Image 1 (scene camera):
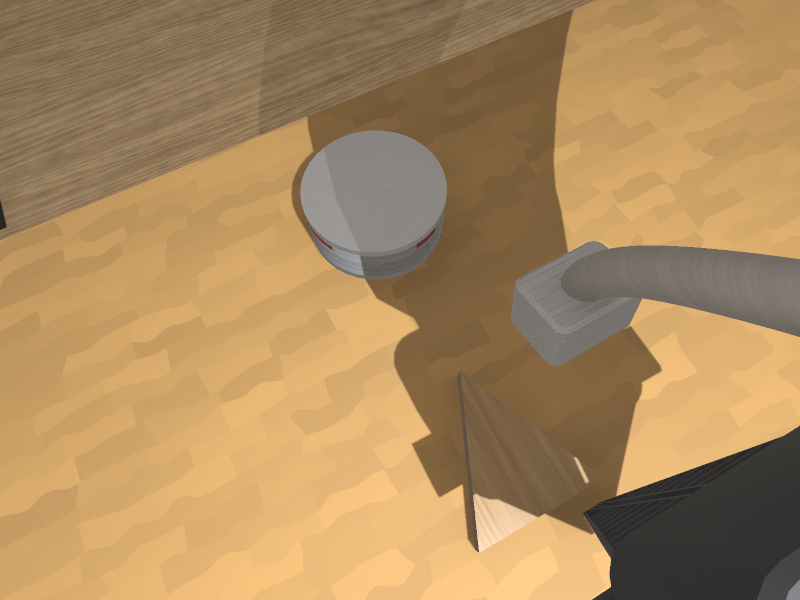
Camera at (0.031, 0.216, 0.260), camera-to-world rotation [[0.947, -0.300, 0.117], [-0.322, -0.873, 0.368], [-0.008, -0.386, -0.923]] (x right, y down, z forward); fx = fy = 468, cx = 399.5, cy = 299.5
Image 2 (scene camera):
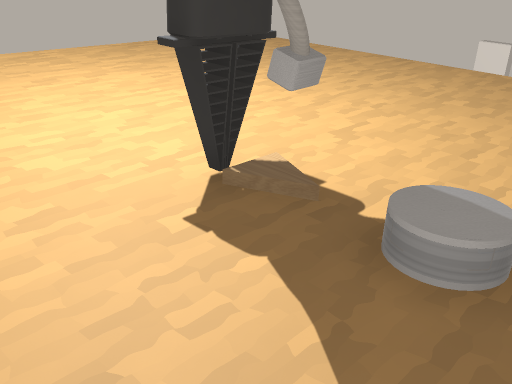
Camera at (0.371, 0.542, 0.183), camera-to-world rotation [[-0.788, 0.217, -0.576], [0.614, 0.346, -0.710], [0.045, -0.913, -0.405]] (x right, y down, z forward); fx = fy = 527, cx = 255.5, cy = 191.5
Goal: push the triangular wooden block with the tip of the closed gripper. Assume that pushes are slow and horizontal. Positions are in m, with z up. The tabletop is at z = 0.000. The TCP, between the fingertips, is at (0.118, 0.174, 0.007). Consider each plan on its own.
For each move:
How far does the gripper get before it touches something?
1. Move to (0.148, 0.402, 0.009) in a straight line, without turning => About 0.010 m
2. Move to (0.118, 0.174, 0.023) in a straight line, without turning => All the way
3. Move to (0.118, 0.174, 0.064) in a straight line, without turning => All the way
